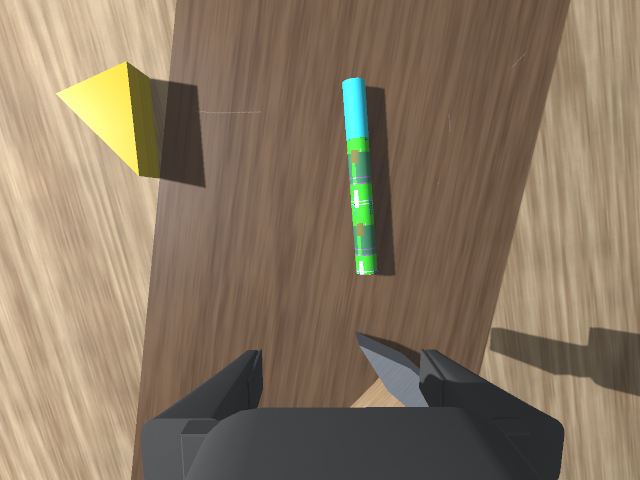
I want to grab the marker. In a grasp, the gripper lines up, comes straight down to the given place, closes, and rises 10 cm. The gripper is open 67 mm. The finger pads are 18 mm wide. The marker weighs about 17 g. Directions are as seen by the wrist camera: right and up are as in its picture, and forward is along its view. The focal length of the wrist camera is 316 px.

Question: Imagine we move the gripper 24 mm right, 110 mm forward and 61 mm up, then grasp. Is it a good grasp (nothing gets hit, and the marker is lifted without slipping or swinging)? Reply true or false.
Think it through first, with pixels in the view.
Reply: Open fingertips: (320, 231) and (406, 231)
Their height above the table: 4 mm
Way in: clear.
The fingers overlap it by 12 mm from their tips.
Width at the pads: 17 mm
Once gripped, the pads press on it head-on.
Weight: about 17 g
Center of mass: (360, 180), 39 mm horizontally from the middle of where it's gripped
The pads can hold that.
Answer: true

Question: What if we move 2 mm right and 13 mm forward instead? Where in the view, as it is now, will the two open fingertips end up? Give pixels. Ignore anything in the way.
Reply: (272, 357) and (416, 357)

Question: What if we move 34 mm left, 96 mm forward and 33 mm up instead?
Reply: (240, 269) and (332, 269)
